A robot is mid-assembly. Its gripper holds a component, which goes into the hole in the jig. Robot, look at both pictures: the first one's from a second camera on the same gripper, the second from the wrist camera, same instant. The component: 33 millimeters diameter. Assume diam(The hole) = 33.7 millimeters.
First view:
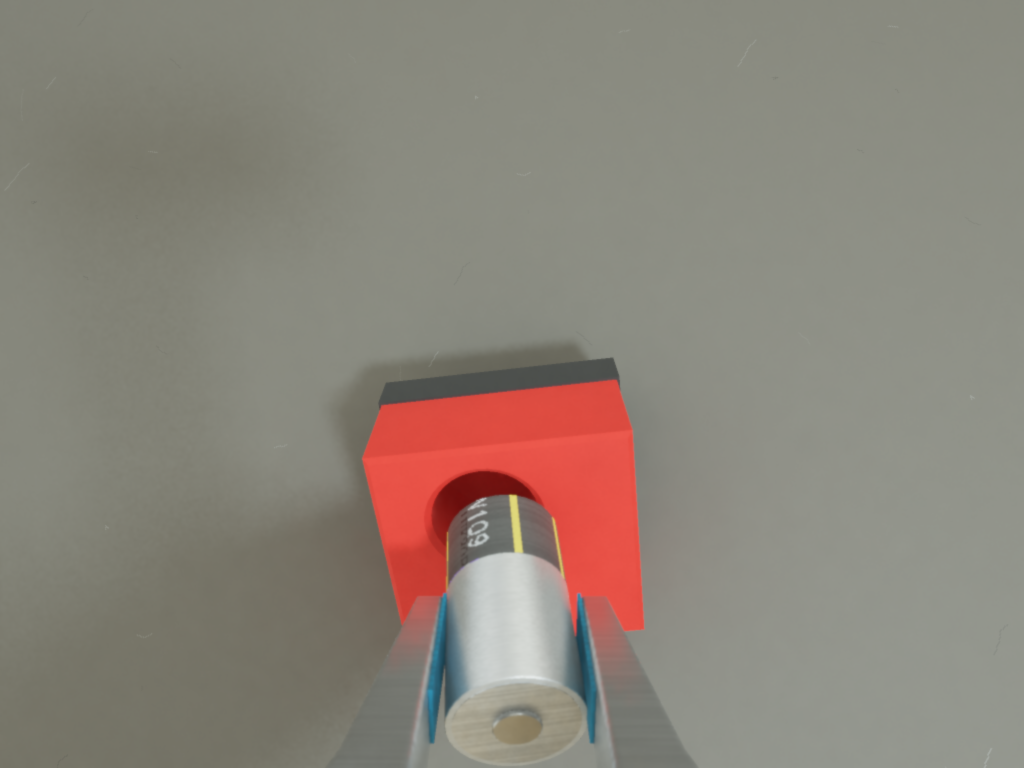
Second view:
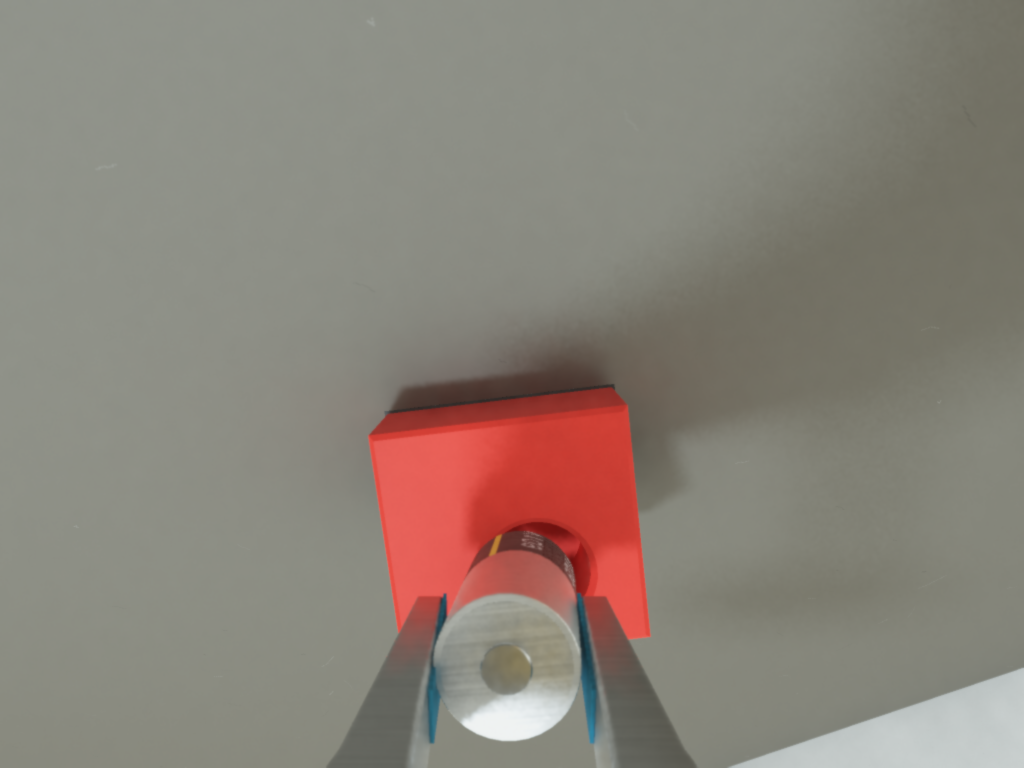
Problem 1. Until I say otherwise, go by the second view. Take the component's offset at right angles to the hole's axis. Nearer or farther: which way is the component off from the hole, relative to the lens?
Nearer

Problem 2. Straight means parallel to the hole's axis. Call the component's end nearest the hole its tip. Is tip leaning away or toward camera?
away

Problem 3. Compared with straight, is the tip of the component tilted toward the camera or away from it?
The tip is tilted 7° away from the camera.

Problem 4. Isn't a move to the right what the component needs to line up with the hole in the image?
Yes

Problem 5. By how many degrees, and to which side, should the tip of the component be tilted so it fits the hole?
3° to the left

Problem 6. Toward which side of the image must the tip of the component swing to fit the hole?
Left
